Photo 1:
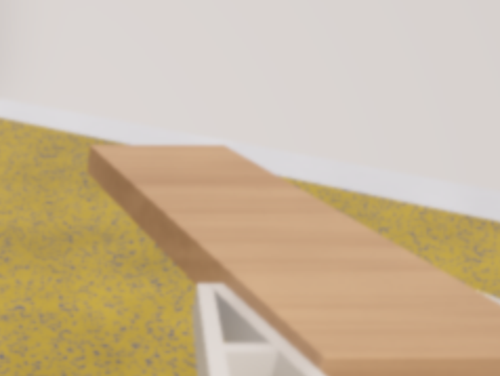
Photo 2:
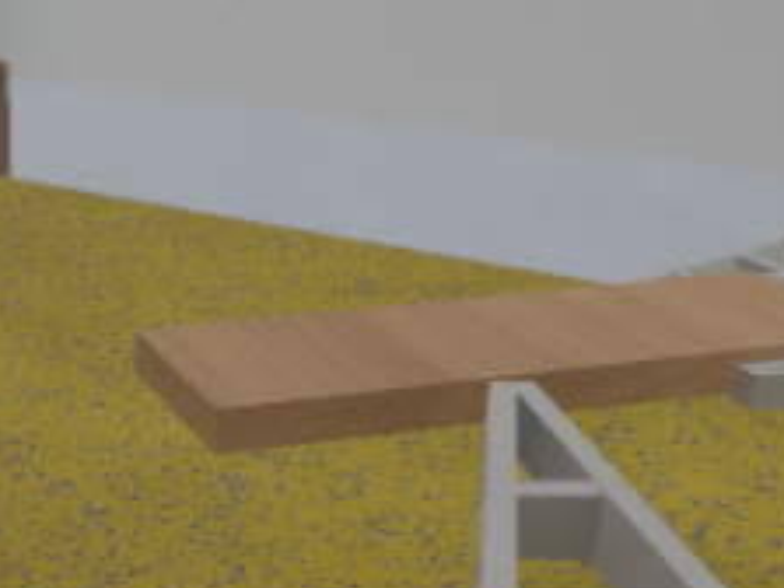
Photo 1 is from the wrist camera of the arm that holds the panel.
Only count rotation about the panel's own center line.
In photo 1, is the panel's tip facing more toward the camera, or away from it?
away
